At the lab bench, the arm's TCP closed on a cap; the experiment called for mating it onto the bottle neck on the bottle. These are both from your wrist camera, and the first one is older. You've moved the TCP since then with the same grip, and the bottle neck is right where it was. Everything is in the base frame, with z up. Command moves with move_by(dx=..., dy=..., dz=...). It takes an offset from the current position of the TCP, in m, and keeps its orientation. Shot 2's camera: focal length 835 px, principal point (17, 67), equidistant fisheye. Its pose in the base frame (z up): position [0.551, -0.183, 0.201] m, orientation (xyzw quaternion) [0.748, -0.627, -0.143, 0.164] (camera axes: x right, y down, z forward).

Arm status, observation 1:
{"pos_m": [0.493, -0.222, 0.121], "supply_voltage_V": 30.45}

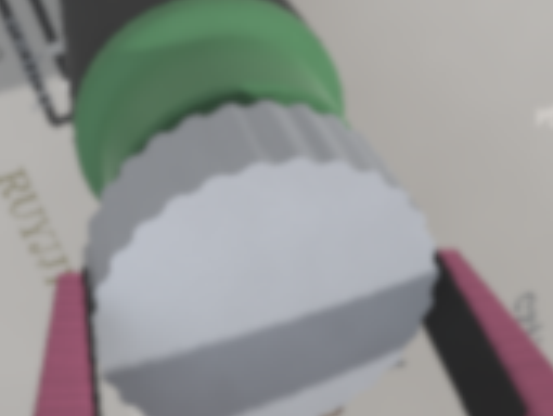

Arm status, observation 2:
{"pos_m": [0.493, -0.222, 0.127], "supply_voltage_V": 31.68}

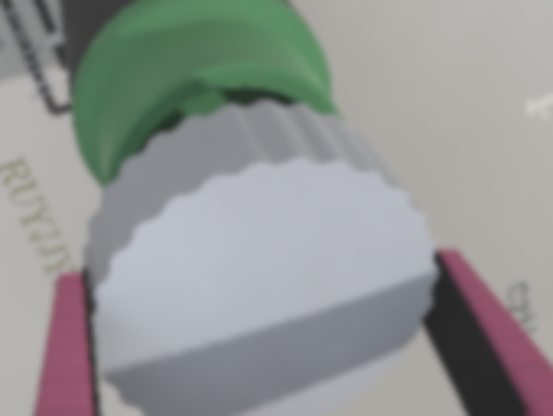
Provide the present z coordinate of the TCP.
0.127 m
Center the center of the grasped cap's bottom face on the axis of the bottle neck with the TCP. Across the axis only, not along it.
move_by(dx=0.001, dy=-0.001, dz=0.000)
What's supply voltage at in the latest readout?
31.68 V
